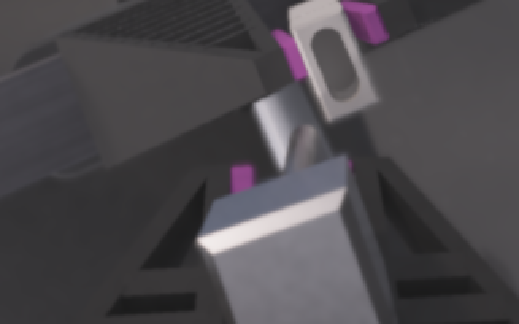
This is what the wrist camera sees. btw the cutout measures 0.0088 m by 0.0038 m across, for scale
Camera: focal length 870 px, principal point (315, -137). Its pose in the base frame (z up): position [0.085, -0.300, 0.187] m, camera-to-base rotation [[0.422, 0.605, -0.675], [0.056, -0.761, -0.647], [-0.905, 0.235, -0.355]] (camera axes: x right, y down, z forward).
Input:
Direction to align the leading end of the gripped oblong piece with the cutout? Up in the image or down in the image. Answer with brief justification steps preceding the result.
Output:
Leading end at (312, 161), cutout at (335, 65)
Gap along the axis ≈ 0.3 mm
Pushed straight in, it lands at (312, 161)
Its miss has a component of 95.8 px down in the image
Scale that way ≈ 9.01 px/mm
Offset = 95.8 / 9.01 = 10.6 mm
Final answer: Up
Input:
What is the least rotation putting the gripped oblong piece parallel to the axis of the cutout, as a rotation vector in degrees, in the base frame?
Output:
[-3, 3, 1]
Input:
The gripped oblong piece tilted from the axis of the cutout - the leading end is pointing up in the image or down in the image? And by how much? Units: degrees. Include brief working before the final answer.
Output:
Leading end at (312, 161)
30 mm back along its center line: (299, 280)
If it were straight, that would be at (325, 266)
The difference has a component of 13.7 px down in the image
At about 13.26 px/mm, that's 13.7 / 13.26 = 1.0 mm
Its tail end leans asin(1.0 / 30) = 2° that way, so its leading end points up in the image
Final answer: 2° up
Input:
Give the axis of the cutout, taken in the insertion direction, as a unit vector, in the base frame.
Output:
[-0.65, -0.70, -0.30]
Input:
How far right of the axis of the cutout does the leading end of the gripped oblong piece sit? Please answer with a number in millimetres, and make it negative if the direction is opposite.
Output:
-2.6
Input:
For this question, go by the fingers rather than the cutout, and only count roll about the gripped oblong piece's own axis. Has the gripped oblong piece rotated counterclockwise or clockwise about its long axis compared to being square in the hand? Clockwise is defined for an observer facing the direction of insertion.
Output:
Counterclockwise
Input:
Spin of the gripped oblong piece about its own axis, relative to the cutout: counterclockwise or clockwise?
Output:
Clockwise
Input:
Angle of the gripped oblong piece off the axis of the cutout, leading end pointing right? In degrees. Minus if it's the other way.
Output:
4
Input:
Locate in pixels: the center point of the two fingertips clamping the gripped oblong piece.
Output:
(292, 175)
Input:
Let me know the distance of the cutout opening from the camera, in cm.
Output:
10.1 cm
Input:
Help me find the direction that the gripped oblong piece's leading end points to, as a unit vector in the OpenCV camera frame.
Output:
[0.03, 0.04, 1.00]
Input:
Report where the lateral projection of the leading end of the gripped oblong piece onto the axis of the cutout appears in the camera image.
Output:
(335, 65)
